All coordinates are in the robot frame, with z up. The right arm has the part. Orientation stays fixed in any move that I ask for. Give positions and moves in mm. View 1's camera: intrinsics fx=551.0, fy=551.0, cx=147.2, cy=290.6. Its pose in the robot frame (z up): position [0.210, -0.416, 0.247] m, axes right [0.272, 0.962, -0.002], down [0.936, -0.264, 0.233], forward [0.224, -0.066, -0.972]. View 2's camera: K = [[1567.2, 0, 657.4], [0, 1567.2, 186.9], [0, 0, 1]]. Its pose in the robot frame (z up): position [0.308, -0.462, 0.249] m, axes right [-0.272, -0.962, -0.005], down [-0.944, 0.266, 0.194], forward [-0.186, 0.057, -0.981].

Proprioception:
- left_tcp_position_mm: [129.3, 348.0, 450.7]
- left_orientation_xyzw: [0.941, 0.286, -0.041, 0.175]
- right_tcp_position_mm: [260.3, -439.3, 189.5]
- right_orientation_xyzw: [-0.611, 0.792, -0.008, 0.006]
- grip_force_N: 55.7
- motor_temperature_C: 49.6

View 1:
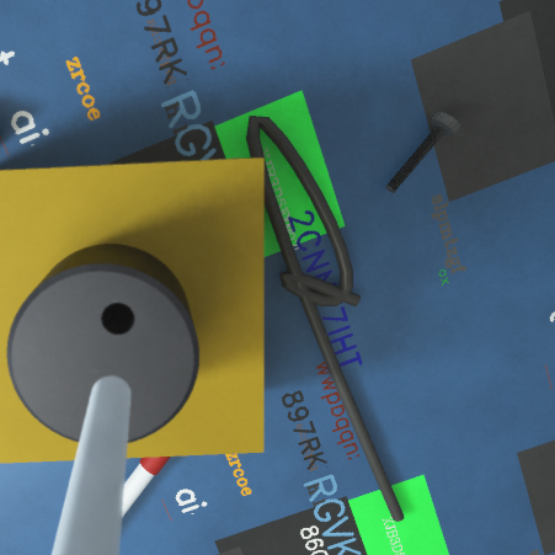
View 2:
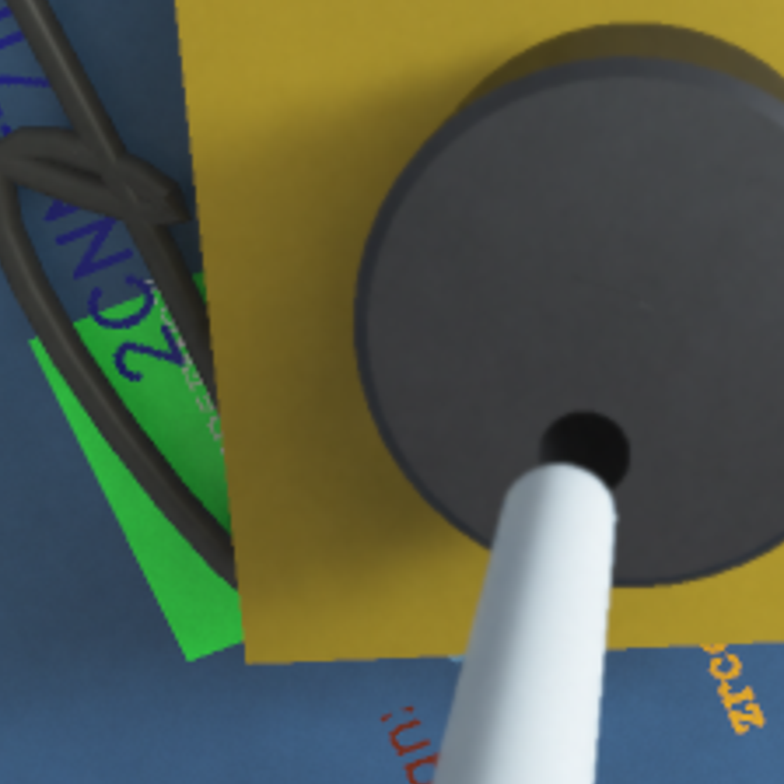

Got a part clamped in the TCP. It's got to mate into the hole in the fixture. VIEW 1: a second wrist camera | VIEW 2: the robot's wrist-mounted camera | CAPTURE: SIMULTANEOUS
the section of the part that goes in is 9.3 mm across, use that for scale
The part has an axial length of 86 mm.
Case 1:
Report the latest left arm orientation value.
[0.941, 0.286, -0.041, 0.175]
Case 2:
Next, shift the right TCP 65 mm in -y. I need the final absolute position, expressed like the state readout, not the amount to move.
[260.3, -504.3, 189.5]
